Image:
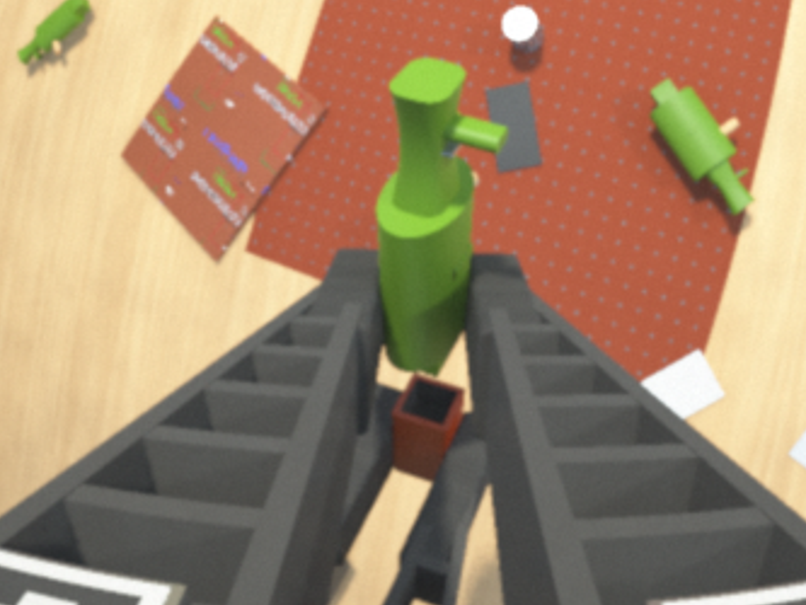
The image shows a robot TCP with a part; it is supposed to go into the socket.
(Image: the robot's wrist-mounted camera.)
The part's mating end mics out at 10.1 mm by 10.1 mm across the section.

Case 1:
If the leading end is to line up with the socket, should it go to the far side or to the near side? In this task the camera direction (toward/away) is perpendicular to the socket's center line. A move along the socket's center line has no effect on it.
far side

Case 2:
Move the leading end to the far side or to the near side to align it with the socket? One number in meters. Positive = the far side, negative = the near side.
0.0038

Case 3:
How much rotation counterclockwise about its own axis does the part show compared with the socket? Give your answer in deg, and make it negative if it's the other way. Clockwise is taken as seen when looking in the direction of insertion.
-3.6

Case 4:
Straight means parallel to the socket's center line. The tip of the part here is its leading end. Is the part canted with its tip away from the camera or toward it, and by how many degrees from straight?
Tip away from the camera, 2.8°

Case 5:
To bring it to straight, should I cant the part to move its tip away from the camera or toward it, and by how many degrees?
Tip toward the camera, 2.8°

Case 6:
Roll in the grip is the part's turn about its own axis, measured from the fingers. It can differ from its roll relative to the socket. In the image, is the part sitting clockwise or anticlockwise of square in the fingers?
clockwise

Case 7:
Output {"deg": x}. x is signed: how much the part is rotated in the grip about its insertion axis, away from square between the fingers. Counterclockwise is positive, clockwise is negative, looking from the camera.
{"deg": -23.4}

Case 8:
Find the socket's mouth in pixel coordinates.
[429, 401]

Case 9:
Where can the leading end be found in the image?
[425, 353]

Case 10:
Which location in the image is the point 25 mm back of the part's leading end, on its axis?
[425, 271]

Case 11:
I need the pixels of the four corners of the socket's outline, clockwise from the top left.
[416, 378], [459, 391], [443, 425], [399, 411]

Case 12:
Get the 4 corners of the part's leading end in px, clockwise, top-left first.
[414, 330], [455, 345], [436, 378], [394, 362]

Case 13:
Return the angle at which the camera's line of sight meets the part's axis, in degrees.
37.6

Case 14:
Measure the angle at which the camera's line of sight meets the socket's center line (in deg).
36.8

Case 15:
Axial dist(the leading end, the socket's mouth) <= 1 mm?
no

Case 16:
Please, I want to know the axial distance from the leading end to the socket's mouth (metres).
0.0218

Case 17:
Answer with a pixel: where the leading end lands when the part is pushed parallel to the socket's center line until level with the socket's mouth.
[423, 413]

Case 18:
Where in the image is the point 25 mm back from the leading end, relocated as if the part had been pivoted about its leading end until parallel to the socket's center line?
[427, 267]

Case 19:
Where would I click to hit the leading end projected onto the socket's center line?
[431, 340]
